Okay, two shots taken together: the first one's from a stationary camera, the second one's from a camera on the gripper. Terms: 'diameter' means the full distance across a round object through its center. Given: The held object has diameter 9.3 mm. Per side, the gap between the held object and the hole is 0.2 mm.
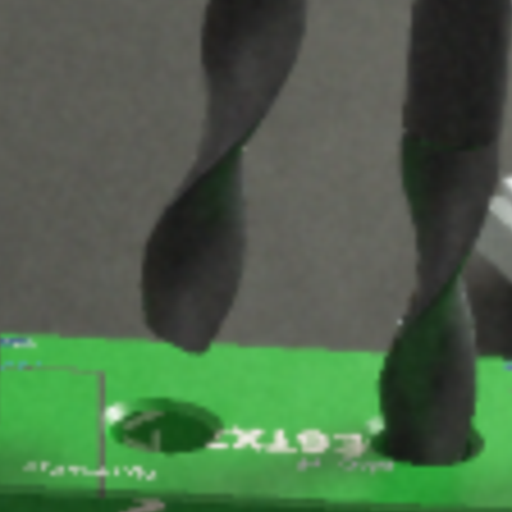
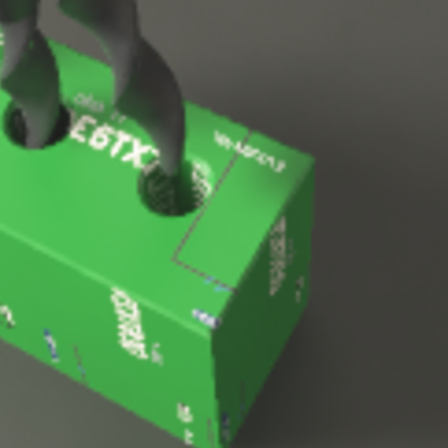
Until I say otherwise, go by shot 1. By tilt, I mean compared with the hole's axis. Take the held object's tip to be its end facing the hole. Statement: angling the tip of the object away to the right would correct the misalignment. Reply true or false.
true

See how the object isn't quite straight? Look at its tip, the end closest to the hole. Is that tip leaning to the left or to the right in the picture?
Left

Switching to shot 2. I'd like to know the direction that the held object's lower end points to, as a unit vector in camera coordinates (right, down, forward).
[0.31, 0.55, 0.77]

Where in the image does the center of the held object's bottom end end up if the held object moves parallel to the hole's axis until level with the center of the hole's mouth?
(175, 179)

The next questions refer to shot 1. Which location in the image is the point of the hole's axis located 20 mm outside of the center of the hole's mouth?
(177, 225)

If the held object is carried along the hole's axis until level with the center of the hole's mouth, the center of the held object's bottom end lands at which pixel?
(167, 428)

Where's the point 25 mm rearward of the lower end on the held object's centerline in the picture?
(240, 78)

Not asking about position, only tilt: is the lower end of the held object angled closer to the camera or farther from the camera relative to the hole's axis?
closer

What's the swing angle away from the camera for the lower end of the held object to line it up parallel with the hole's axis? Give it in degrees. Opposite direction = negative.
6

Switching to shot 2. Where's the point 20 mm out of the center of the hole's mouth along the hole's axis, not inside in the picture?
(167, 111)

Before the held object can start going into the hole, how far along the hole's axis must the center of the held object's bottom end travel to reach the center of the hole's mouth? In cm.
0.9 cm

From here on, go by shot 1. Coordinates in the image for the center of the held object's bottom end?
(174, 335)

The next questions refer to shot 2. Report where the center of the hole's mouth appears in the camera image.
(175, 184)

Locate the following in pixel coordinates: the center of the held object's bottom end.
(171, 146)

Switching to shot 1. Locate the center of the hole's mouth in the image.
(162, 425)

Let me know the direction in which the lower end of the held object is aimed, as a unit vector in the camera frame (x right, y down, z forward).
[-0.25, 0.95, 0.17]

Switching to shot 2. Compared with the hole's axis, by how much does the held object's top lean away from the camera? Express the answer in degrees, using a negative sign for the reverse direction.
1
